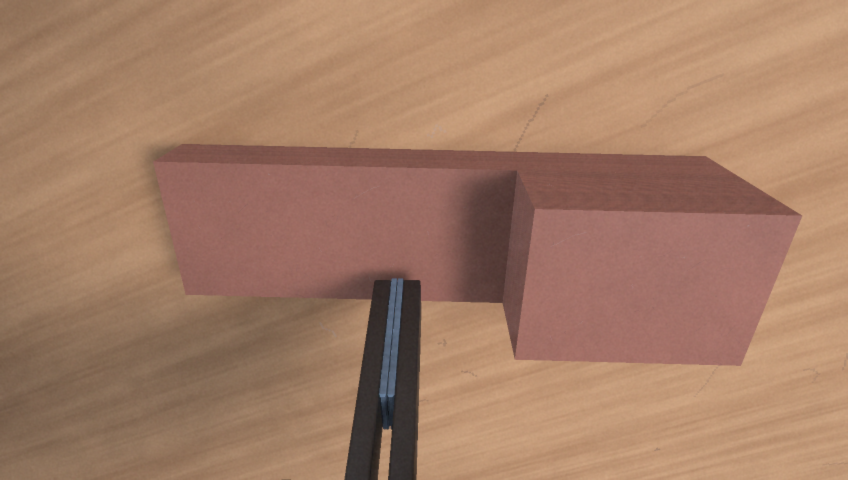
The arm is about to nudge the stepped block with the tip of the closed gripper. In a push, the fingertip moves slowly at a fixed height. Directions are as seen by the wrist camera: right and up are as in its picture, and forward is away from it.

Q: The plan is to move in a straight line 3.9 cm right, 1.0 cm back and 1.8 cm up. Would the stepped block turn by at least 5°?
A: No
